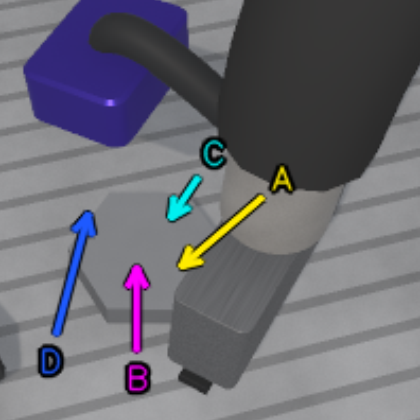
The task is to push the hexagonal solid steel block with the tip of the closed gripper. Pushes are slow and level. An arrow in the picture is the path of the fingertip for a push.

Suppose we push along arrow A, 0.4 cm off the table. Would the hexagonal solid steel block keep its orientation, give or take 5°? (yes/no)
no
